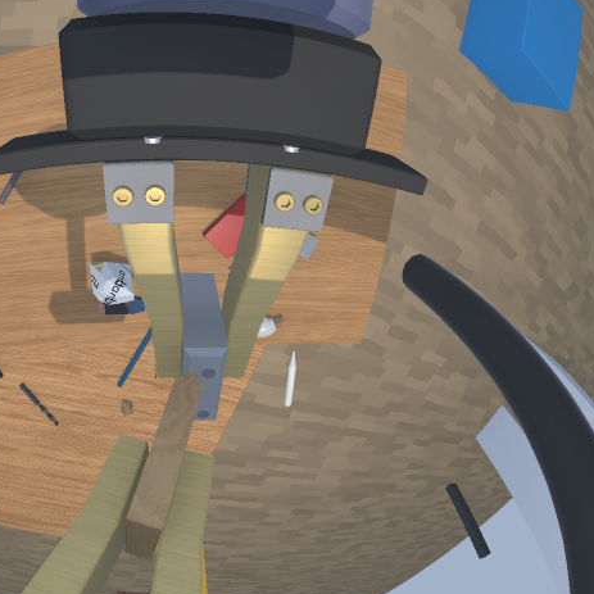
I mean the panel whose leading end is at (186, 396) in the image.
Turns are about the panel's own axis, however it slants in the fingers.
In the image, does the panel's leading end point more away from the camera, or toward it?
away

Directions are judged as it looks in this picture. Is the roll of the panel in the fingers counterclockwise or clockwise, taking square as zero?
clockwise

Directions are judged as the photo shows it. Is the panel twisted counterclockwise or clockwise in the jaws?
clockwise

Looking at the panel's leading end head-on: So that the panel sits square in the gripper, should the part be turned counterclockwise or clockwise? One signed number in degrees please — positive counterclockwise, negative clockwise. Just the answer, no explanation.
-7
